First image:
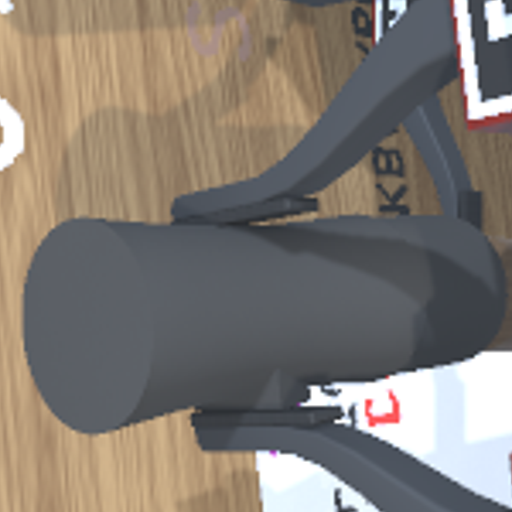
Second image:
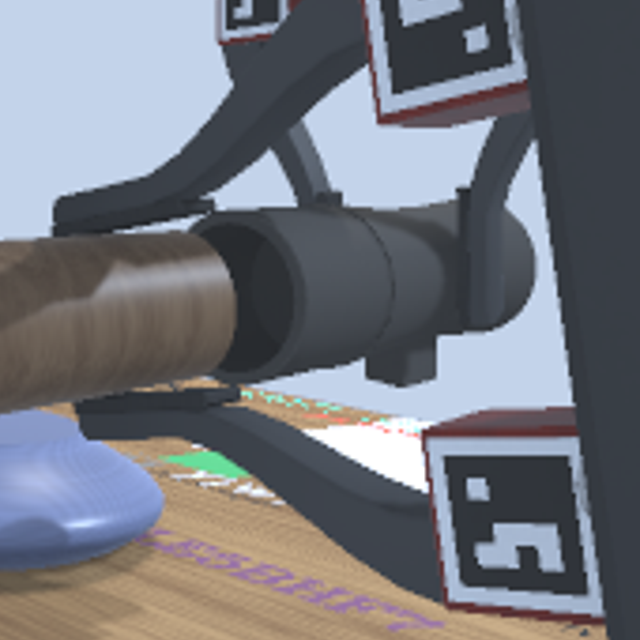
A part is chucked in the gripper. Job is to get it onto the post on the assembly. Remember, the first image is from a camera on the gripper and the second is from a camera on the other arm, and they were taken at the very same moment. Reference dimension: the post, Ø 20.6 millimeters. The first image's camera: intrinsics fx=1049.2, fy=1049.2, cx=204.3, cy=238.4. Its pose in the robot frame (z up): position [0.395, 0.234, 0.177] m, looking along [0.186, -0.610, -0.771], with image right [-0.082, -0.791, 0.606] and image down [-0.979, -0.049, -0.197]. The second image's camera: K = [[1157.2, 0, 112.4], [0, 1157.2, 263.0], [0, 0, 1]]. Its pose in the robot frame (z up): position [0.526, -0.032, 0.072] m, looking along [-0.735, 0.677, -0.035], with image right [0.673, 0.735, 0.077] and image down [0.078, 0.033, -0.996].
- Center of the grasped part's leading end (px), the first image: (441, 289)
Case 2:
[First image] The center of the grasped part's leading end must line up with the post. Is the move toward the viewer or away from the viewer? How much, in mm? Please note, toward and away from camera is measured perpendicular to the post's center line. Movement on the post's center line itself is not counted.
0.1 mm away
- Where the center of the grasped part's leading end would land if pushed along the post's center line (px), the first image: (475, 291)
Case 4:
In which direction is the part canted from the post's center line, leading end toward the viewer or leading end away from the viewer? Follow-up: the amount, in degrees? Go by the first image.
1° away
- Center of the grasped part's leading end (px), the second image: (230, 298)
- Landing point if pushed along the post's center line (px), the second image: (180, 304)
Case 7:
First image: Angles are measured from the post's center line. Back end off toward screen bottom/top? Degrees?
Toward screen bottom, 5°
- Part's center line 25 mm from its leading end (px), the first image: (349, 299)
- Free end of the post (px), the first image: (474, 292)
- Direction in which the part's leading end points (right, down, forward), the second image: [-0.67, 0.06, -0.74]
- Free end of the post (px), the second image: (179, 305)
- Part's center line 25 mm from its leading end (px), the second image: (325, 285)
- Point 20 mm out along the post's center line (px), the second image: (273, 293)
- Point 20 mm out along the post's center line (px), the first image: (406, 288)
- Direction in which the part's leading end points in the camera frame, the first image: [0.73, -0.02, 0.69]
